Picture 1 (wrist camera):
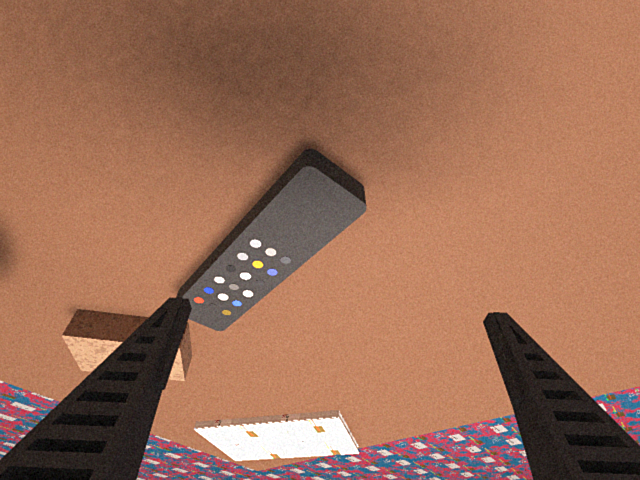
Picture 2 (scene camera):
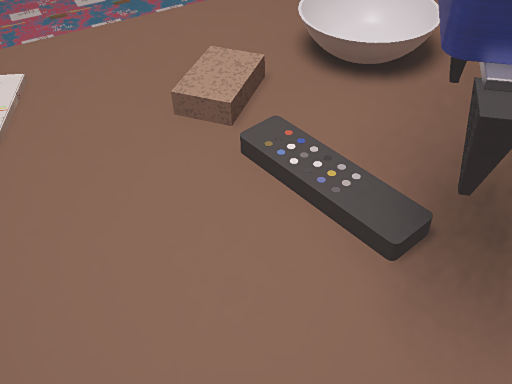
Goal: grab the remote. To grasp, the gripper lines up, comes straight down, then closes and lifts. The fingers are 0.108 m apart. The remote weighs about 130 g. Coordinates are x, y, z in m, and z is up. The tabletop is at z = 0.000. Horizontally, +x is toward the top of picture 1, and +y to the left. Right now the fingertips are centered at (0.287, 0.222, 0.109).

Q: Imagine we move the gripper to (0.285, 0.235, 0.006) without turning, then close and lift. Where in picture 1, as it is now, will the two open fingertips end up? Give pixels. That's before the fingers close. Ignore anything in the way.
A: (219, 157) and (407, 167)

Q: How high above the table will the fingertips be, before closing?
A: 0.006 m

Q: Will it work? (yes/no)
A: no

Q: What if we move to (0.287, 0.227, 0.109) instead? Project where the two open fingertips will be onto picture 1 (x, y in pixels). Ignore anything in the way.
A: (180, 301) and (473, 314)

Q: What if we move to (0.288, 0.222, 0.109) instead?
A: (189, 300) and (486, 314)

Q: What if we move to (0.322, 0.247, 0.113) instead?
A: (76, 237) and (442, 255)
